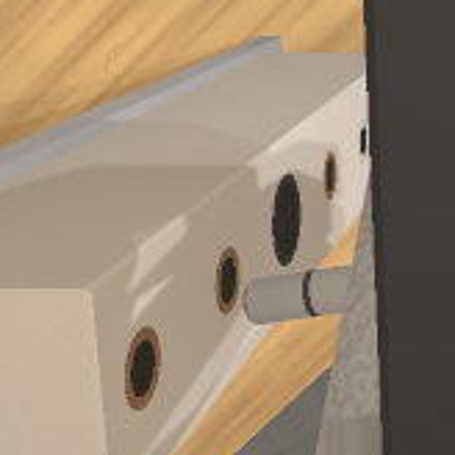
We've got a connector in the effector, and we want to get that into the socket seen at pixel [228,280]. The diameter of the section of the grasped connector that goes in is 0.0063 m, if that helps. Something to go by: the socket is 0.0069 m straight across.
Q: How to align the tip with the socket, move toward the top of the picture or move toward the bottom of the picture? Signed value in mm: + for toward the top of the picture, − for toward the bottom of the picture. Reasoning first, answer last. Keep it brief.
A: Tip at (250, 302), socket at (228, 280)
Gap along the axis ≈ 7.7 mm
Pushed straight in, it lands at (194, 302)
Its miss has a component of 22.3 px toward the bottom of the picture
Scale that way ≈ 7.05 px/mm
Offset = 22.3 / 7.05 = 3.2 mm
=> +3.2

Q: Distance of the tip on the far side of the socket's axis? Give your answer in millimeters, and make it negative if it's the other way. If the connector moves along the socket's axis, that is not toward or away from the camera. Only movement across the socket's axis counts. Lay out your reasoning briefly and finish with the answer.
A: Tip at (250, 302), socket at (228, 280)
Gap along the axis ≈ 7.7 mm
Pushed straight in, it lands at (194, 302)
Its miss has a component of 31.4 px to the near side
Scale that way ≈ 2.55 px/mm
Offset = 31.4 / 2.55 = 12.3 mm
=> -12.3

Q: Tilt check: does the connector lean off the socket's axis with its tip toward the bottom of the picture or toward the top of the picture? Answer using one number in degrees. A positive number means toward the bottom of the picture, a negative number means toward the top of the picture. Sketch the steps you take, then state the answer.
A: Tip at (250, 302)
10 mm back along its center line: (318, 292)
If it were straight, that would be at (321, 302)
The difference has a component of 10.1 px toward the top of the picture
At about 7.38 px/mm, that's 10.1 / 7.38 = 1.4 mm
Its tail end leans asin(1.4 / 10) = 8° that way, so its tip points toward the bottom of the picture
=> +8

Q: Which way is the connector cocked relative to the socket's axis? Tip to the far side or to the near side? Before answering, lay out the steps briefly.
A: If it were straight, the connector would be seen about 72° from end-on
It's seen about 64° from end-on
Its tail end leans 72 - 64 = 8° to the near side, so its tip points to the far side
=> far side

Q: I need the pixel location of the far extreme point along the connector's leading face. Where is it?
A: (257, 302)

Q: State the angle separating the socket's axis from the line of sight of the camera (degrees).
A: 70
